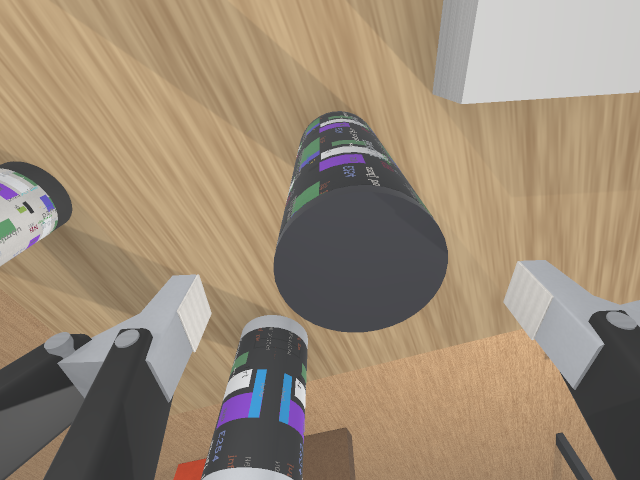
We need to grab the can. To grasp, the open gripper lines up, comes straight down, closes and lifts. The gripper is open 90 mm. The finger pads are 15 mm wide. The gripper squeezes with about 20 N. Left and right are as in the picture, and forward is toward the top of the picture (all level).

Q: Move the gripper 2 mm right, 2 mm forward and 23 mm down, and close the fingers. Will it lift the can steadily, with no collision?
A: Yes.

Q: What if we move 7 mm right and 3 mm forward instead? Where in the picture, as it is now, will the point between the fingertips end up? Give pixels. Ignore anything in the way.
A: (380, 280)

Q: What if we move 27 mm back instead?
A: (350, 348)

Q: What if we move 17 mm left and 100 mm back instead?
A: (307, 454)

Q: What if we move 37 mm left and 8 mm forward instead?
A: (226, 266)
